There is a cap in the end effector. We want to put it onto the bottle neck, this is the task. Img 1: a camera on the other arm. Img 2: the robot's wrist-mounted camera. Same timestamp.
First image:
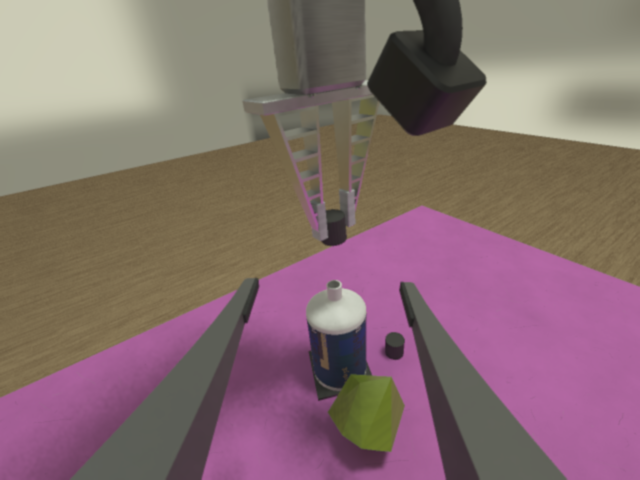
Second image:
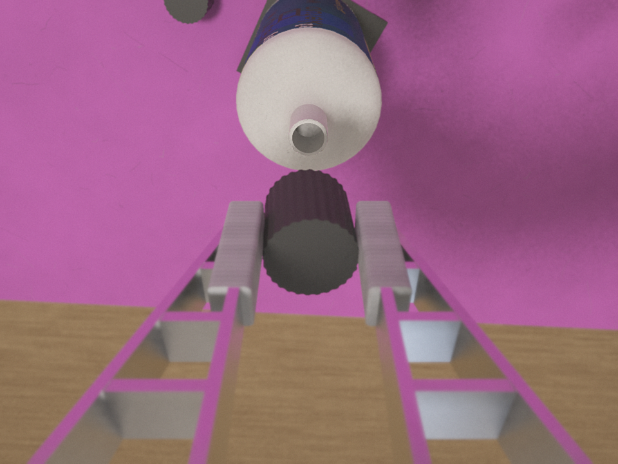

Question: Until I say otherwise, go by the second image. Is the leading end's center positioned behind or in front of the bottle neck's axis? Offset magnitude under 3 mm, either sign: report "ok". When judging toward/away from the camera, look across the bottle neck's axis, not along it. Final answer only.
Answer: In front
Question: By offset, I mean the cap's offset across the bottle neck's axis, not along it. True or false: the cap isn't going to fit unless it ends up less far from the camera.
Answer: False
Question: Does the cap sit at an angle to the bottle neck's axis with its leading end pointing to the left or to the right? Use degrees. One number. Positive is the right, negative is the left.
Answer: -3
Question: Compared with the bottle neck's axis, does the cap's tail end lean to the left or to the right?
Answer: Right
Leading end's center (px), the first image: (333, 238)
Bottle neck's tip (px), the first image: (334, 284)
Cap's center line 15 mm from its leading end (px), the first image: (331, 221)
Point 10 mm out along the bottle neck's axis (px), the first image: (333, 274)
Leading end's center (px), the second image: (306, 206)
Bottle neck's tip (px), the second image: (308, 138)
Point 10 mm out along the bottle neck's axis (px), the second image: (308, 152)
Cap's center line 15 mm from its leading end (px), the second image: (310, 245)
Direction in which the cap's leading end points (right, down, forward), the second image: [-0.05, -0.58, 0.81]
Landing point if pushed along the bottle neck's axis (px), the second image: (308, 126)
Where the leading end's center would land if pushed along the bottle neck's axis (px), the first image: (337, 286)
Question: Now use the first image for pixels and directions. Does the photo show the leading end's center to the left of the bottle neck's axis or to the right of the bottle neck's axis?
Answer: Right
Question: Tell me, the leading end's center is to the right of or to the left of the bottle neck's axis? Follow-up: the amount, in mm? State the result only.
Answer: Right, 2.4 mm
